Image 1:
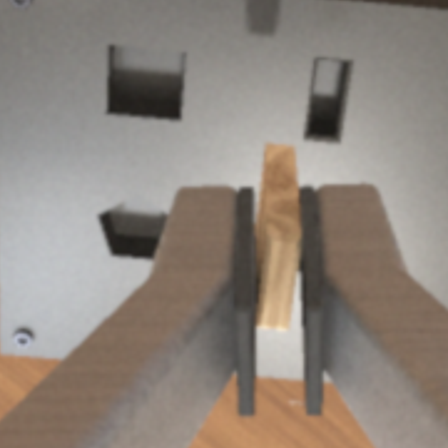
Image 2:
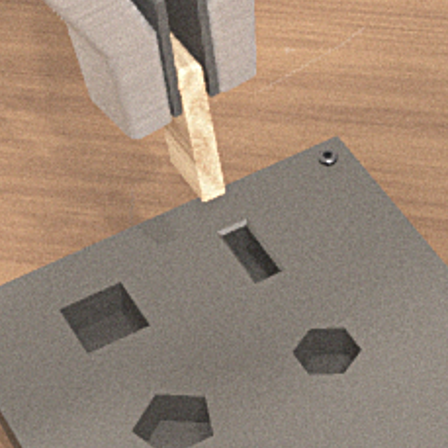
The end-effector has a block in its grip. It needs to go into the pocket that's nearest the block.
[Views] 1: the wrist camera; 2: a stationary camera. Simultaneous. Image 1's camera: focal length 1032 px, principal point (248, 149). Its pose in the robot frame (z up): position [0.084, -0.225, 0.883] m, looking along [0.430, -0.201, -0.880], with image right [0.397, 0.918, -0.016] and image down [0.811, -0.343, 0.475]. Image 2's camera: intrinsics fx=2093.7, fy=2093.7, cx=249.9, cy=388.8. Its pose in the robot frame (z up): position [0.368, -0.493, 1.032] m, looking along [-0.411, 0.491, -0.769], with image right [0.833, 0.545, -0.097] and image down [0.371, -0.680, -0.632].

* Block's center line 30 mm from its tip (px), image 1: (278, 272)
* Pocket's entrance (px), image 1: (327, 101)

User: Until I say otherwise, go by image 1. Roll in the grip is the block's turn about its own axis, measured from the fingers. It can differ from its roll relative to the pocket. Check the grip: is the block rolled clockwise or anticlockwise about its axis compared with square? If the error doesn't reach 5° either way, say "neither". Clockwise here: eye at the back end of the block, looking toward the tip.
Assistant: Clockwise
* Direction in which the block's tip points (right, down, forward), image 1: [0.01, -0.39, 0.92]
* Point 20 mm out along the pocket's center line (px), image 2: (241, 186)
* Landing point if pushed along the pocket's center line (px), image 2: (214, 277)

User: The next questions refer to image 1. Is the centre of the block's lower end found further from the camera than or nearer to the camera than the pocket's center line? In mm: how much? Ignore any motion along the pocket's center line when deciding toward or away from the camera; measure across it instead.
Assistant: Further, 0.7 mm
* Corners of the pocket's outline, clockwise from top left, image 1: (318, 60), (349, 63), (337, 139), (307, 137)
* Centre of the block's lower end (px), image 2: (198, 179)
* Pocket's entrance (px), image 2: (251, 250)
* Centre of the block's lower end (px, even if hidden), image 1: (274, 184)
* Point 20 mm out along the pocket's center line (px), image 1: (333, 149)
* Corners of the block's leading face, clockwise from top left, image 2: (176, 165), (191, 158), (220, 195), (206, 201)
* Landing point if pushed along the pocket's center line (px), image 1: (273, 108)
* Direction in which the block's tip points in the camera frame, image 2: [0.14, 0.69, 0.71]

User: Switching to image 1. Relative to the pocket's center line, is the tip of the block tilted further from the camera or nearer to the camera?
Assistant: Further

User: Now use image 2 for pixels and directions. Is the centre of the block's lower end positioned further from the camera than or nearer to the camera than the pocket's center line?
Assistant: Nearer

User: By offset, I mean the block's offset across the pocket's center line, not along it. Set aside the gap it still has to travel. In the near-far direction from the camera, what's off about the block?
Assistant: It's too near the camera.

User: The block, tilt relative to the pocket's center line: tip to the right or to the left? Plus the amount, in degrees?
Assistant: Right, 2°

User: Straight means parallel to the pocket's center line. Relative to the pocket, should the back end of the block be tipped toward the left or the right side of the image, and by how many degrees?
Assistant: Toward the right side, 2 degrees

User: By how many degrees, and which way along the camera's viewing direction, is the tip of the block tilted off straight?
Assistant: 5° toward the camera

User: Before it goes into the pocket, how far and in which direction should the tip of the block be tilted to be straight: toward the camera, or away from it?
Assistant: 5° away from the camera
